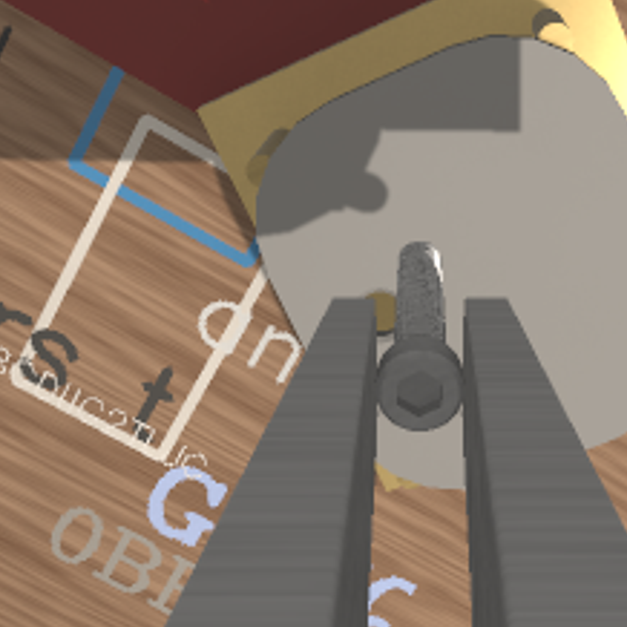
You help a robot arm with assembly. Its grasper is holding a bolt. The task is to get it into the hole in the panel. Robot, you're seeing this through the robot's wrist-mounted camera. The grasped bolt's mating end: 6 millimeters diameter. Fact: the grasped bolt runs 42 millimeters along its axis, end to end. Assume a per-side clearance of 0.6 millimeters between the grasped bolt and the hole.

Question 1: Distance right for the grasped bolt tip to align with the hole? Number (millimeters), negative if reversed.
-4

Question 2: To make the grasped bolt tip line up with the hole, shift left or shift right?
left

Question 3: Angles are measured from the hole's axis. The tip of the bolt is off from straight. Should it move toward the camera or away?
away

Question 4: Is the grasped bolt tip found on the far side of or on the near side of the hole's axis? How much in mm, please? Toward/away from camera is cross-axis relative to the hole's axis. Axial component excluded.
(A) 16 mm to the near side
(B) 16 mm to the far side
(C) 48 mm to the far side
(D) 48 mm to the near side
A

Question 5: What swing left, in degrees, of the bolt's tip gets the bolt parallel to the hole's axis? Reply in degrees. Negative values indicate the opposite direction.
-3

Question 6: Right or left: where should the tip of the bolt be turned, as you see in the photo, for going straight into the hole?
right

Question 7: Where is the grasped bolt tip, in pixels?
[419, 261]

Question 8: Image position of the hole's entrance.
[379, 315]

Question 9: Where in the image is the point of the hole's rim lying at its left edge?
[356, 311]

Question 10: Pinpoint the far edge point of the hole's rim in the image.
[376, 337]

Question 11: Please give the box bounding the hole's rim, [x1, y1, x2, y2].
[356, 293, 403, 338]

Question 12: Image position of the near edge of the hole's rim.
[383, 293]

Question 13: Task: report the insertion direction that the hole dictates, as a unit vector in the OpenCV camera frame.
[0.04, -0.37, 0.93]

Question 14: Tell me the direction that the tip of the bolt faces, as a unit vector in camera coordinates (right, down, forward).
[0.00, -0.42, 0.91]

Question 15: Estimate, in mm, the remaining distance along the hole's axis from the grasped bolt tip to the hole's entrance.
23 mm

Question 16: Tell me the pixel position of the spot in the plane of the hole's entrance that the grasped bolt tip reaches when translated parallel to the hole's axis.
[425, 219]

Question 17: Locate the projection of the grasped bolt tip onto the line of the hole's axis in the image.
[368, 367]

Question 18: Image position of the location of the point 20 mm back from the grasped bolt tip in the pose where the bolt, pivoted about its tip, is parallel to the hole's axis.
[413, 306]
